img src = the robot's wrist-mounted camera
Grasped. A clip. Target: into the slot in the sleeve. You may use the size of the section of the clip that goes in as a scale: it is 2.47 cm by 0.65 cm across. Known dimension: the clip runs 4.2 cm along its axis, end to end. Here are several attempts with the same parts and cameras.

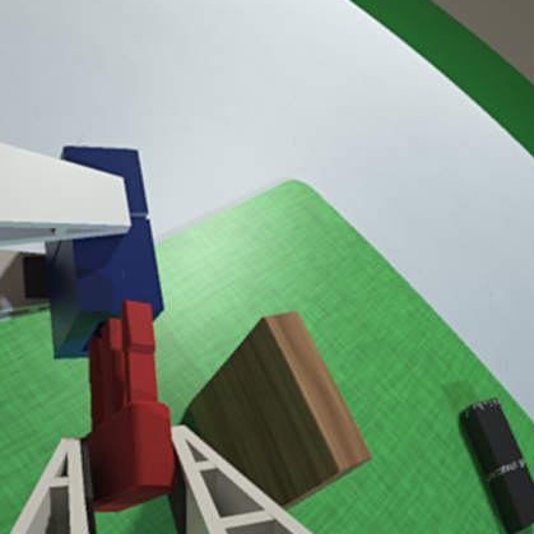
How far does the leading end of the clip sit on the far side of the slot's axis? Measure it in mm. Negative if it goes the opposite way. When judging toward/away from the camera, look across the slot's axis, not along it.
-17
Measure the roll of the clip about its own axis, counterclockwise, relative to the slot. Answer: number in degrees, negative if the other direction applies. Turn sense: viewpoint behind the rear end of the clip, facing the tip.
-10

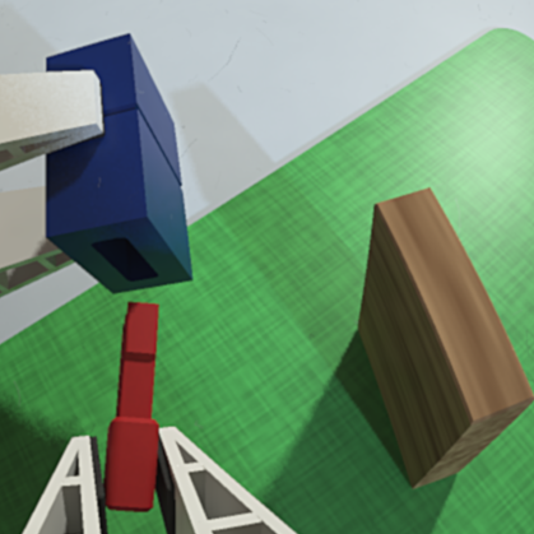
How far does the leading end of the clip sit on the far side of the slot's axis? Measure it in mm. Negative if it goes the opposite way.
+7
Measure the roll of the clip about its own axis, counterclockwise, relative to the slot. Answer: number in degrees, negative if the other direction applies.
-22

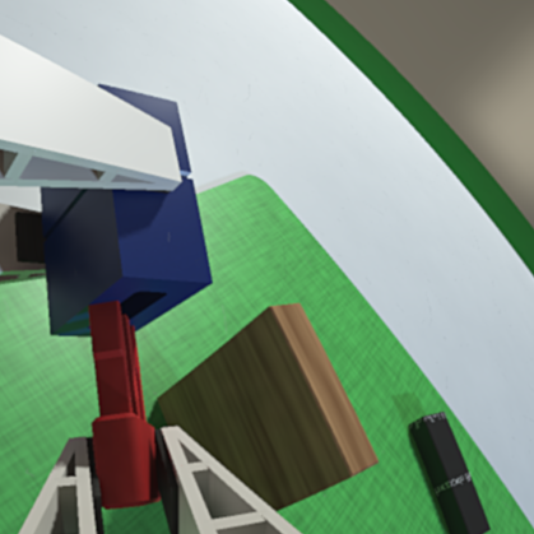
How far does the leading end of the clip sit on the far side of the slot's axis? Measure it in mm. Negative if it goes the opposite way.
+2
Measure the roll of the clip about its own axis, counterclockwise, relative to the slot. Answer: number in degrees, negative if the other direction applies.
+37
